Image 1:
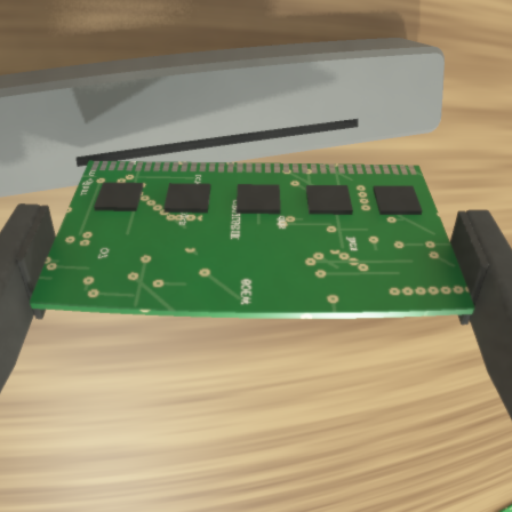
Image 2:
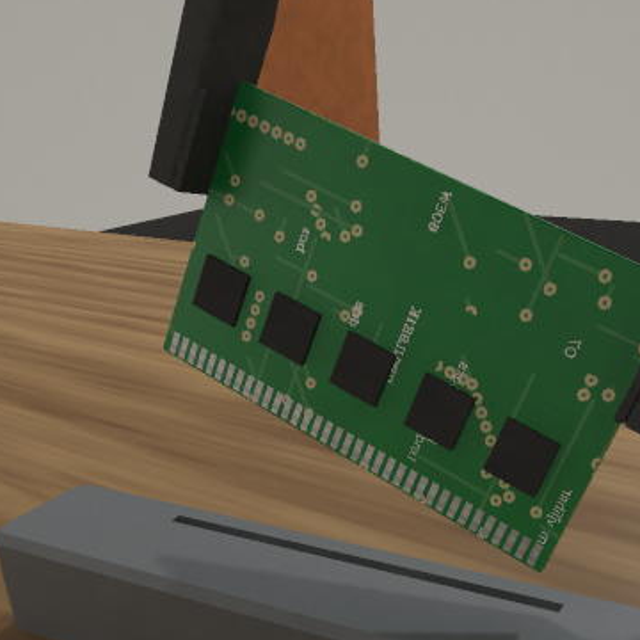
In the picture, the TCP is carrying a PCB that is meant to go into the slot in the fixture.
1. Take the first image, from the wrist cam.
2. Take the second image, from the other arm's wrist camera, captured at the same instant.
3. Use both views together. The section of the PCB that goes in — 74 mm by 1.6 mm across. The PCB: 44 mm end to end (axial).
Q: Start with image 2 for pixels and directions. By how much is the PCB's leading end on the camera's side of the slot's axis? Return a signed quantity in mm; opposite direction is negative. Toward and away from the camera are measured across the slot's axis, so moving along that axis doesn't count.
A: 0
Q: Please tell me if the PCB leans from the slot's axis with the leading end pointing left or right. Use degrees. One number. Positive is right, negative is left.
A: -24
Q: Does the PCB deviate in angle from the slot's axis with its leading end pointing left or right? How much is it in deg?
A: left, 24 deg
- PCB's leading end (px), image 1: [253, 165]
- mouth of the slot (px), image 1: [226, 140]
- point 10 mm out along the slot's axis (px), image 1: [240, 152]
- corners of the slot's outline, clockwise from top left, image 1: [78, 156], [355, 118], [355, 127], [80, 166]
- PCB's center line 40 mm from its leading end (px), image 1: [252, 296]
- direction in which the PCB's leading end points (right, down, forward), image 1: [0.01, -0.54, 0.84]
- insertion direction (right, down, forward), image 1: [-0.35, -0.32, 0.88]
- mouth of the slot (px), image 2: [347, 558]
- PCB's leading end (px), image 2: [339, 452]
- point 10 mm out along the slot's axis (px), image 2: [343, 504]
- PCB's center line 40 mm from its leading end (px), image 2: [436, 207]
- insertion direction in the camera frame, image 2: [0.05, 0.89, 0.45]
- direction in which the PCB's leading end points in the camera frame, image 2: [-0.36, 0.84, 0.41]
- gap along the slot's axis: 19 mm
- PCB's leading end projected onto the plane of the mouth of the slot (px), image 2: [347, 558]
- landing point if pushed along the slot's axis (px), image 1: [227, 140]
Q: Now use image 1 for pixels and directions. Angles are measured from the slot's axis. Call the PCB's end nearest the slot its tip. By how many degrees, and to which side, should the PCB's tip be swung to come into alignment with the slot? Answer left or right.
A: 20 degrees, left
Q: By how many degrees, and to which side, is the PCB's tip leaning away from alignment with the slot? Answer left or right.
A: 20 degrees, right
